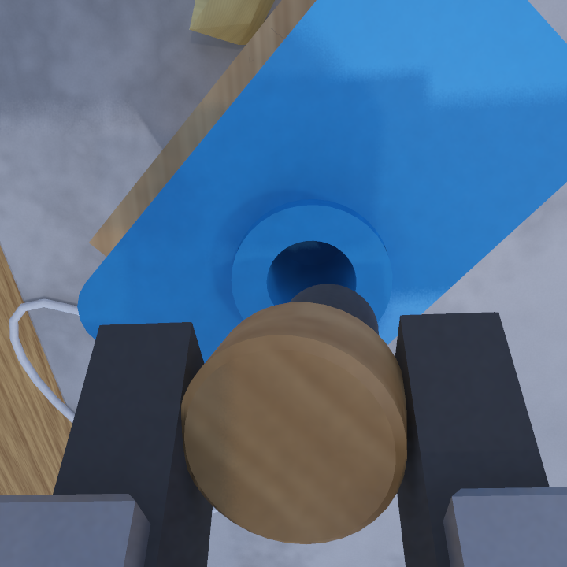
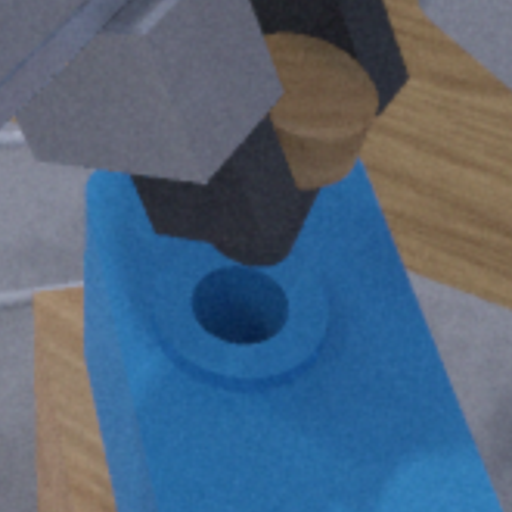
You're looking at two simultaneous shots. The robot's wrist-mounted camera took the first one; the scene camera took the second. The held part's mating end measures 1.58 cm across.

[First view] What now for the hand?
Tilt the held part's tail end 8 degrees right and 7 degrees away from the camera, pivoting on its tip. Move the held part 2.6 mm left and 1.4 mm away from the camera. Then slide it straight in.
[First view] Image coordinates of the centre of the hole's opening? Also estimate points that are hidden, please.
(311, 283)
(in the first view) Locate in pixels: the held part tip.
(329, 331)
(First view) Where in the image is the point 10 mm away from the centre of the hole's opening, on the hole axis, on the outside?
(311, 305)
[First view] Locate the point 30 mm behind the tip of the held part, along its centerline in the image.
(292, 433)
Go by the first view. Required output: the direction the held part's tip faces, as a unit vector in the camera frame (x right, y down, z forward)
[0.19, -0.26, 0.95]
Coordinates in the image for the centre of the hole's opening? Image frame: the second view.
(240, 304)
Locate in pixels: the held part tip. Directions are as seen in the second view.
(248, 232)
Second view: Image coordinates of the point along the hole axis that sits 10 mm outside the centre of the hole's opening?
(244, 266)
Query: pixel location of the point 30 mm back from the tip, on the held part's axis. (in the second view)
(299, 95)
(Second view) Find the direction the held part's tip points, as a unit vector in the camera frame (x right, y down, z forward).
[-0.14, 0.76, 0.63]
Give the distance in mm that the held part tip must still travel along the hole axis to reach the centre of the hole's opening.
22.2 mm
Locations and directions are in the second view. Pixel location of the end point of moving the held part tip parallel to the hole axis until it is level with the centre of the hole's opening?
(238, 318)
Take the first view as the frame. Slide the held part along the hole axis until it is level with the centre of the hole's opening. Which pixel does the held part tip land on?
(325, 276)
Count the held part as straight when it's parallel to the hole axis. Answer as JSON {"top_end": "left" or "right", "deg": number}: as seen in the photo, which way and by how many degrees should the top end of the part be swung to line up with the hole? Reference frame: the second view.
{"top_end": "left", "deg": 10}
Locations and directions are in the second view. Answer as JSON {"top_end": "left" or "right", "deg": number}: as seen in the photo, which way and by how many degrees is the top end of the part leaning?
{"top_end": "right", "deg": 10}
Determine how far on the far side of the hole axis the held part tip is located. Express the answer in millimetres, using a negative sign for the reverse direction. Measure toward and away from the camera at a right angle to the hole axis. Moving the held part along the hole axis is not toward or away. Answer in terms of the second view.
-3.0
